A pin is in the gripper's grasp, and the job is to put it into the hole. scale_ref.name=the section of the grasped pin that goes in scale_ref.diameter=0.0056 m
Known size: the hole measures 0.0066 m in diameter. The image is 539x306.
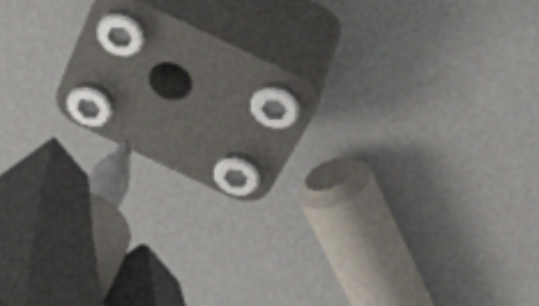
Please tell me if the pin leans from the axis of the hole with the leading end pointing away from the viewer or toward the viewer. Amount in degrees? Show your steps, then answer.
Leading end at (128, 142)
10 mm back along its center line: (105, 187)
If it were straight, that would be at (106, 187)
The difference has a component of 1.1 px away from the viewer
At about 5.64 px/mm, that's 1.1 / 5.64 = 0.2 mm
Its tail end leans asin(0.2 / 10) = 1° that way, so its leading end points toward the viewer
Final answer: 1 degree toward
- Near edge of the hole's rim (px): (178, 64)
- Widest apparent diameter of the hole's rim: 46 px
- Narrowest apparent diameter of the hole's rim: 36 px
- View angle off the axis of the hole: 38 degrees
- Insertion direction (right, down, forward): [0.30, -0.61, 0.74]
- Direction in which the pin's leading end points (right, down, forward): [0.32, -0.61, 0.72]
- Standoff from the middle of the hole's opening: 16.2 mm
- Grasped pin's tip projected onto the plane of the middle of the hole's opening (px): (159, 77)
